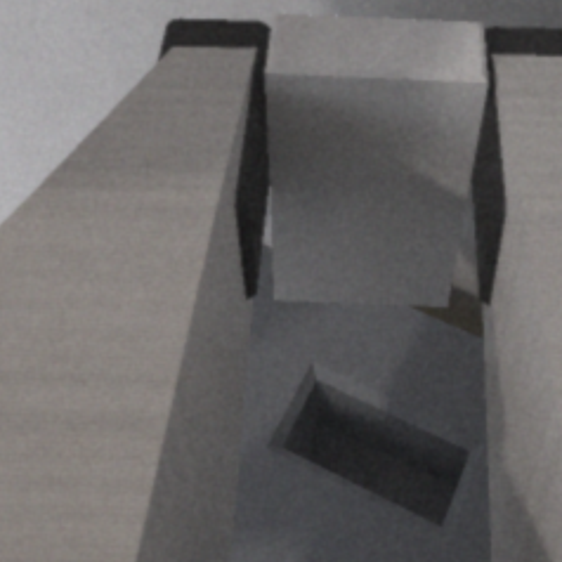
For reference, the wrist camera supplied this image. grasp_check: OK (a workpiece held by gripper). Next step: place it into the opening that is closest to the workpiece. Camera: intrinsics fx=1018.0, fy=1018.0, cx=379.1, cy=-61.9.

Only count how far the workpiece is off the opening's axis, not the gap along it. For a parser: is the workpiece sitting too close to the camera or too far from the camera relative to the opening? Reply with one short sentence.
It is too far from the camera.
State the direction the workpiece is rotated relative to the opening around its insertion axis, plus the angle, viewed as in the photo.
counterclockwise, 24°
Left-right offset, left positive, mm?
2 mm
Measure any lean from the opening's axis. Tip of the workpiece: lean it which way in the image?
Right
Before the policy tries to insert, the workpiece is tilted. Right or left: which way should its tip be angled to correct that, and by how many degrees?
Right, 2 degrees
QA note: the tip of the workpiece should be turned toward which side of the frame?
Right
